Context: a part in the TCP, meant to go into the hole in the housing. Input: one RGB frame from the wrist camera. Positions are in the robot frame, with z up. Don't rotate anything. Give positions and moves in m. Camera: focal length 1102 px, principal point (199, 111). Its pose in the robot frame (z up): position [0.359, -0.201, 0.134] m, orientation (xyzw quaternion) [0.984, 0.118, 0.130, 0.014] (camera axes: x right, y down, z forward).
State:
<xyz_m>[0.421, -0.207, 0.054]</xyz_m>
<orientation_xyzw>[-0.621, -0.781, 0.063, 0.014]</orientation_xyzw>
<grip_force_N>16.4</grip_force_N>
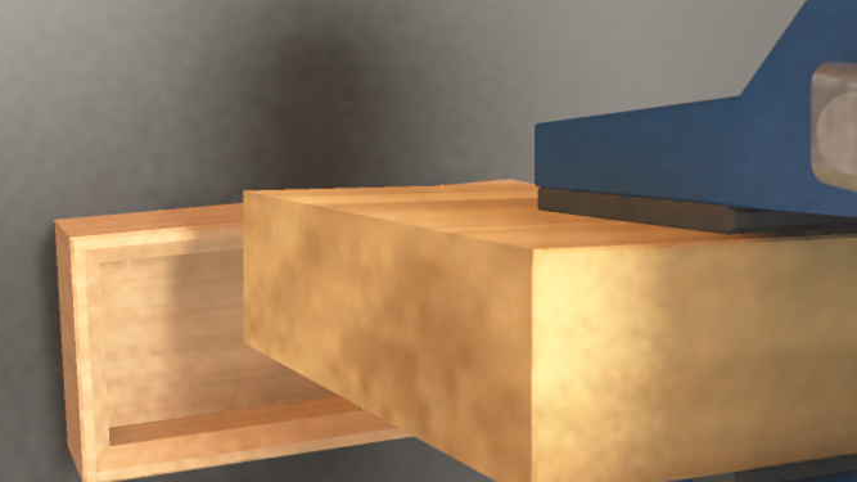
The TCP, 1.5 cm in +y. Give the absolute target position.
[0.421, -0.192, 0.054]

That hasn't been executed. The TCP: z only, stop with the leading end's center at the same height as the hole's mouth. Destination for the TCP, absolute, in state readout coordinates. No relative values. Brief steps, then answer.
Now at [0.421, -0.207, 0.054]
Move by [0.000, 0.000, -0.016]
x: 0.421 + 0.000 = 0.421
y: -0.207 + 0.000 = -0.207
z: 0.054 - 0.016 = 0.038
=> [0.421, -0.207, 0.038]
